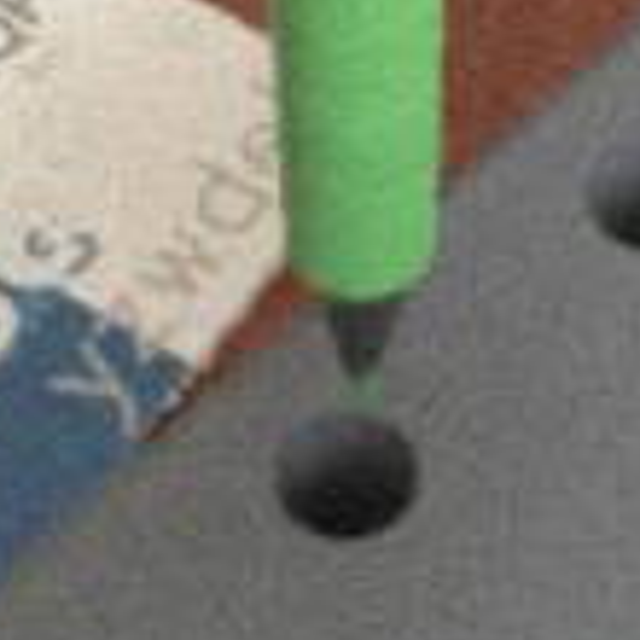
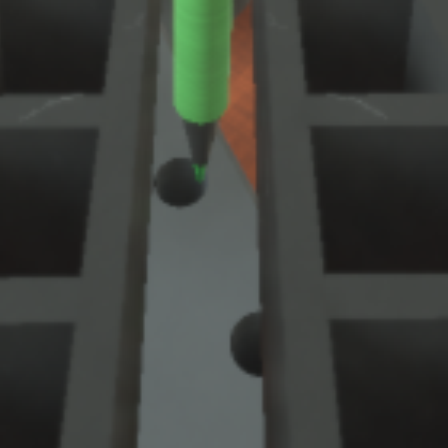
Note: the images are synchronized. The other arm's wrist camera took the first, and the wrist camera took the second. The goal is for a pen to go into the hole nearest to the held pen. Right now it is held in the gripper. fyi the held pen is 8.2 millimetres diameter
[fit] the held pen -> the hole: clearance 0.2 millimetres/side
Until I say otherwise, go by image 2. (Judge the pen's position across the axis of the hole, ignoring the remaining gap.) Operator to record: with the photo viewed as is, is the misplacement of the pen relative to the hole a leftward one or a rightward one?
Rightward
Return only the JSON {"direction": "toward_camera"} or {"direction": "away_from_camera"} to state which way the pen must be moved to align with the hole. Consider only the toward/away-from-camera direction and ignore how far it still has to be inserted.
{"direction": "away_from_camera"}
